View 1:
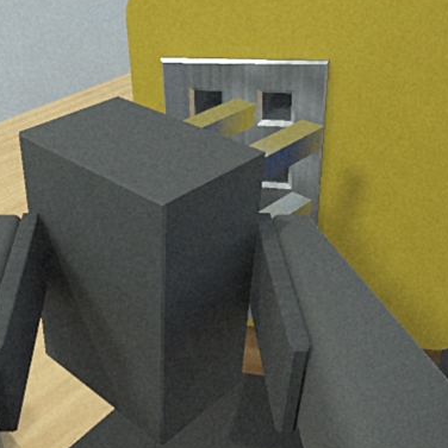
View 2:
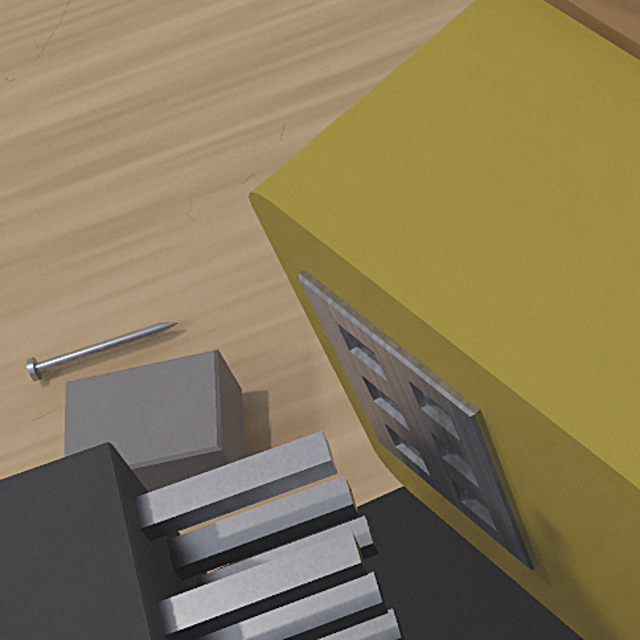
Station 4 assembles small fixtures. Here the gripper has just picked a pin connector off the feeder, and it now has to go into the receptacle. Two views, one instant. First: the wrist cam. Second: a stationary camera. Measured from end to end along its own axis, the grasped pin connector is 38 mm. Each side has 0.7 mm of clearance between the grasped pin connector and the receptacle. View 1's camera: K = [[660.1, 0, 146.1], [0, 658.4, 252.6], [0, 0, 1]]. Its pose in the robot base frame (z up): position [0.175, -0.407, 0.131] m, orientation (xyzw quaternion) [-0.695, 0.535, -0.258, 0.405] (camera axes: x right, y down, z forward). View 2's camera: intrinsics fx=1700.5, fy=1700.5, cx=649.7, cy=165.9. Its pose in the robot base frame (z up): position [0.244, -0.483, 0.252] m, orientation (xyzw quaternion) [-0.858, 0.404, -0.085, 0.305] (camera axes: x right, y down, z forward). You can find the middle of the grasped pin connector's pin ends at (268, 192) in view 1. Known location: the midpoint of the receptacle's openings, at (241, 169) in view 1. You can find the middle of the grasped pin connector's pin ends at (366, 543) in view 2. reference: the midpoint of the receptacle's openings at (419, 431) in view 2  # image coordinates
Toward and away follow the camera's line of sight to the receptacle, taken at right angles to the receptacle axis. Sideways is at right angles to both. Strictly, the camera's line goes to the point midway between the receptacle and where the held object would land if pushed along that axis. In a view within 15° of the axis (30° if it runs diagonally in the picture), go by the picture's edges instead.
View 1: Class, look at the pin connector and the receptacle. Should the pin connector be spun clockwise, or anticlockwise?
anticlockwise
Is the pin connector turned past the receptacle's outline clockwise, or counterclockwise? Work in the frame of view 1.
clockwise
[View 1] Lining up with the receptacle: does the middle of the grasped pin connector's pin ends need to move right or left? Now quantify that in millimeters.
left, 5.8 mm
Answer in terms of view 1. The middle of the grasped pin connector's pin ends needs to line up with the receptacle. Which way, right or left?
left
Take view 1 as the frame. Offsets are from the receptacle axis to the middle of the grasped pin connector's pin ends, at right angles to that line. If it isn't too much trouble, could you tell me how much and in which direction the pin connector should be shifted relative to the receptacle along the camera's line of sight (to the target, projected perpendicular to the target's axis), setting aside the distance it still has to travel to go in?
5.2 mm away from the camera
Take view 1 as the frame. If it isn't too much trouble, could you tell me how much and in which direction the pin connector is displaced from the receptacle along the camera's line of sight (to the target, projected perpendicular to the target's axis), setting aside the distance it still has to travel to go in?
5.2 mm toward the camera
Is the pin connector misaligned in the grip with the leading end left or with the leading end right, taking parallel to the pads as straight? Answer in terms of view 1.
right
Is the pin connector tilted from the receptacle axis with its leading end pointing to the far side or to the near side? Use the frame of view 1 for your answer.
near side
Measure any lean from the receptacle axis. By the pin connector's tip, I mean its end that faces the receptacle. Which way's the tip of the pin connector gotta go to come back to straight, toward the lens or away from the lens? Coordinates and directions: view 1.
Away
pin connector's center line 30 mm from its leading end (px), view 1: (134, 270)
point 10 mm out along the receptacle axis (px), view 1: (230, 195)
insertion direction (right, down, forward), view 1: [0.30, -0.53, 0.79]
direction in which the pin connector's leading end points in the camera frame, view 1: [0.71, -0.40, 0.58]
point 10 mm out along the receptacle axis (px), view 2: (357, 492)
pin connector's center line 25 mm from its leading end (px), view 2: (143, 625)
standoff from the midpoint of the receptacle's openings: 14.1 mm
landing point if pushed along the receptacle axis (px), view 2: (456, 453)
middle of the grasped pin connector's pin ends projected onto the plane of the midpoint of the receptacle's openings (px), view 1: (280, 156)
